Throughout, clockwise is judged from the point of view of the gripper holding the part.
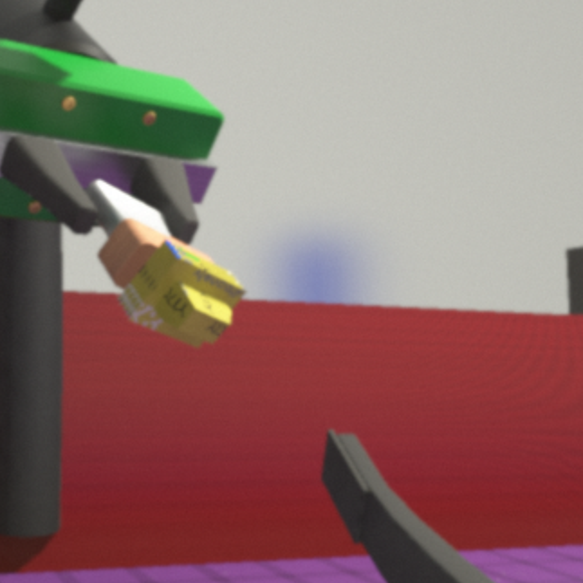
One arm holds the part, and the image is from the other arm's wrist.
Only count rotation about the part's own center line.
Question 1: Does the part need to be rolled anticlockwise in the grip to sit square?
No
